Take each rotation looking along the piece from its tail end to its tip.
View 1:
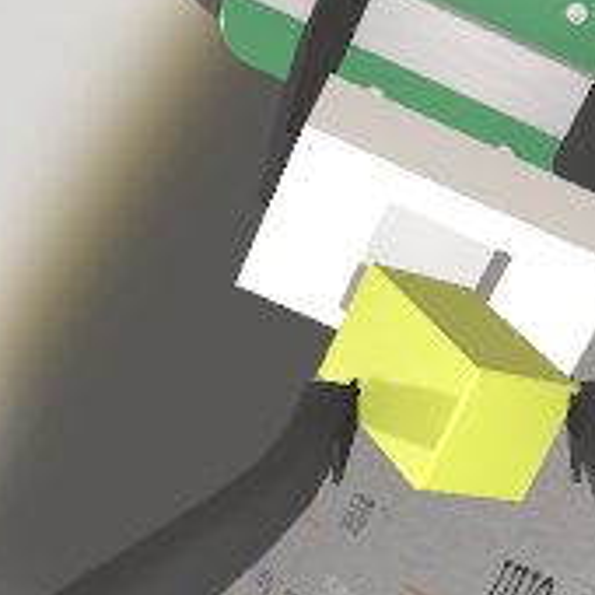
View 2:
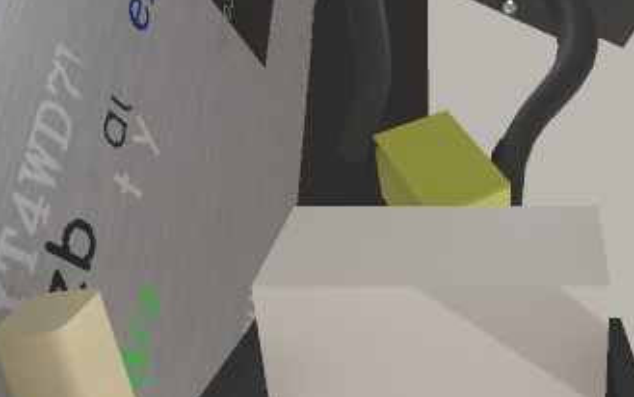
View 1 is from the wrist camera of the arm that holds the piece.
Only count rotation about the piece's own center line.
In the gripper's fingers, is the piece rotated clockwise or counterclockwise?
Clockwise
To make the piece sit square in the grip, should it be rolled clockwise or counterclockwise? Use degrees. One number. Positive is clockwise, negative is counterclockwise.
-31
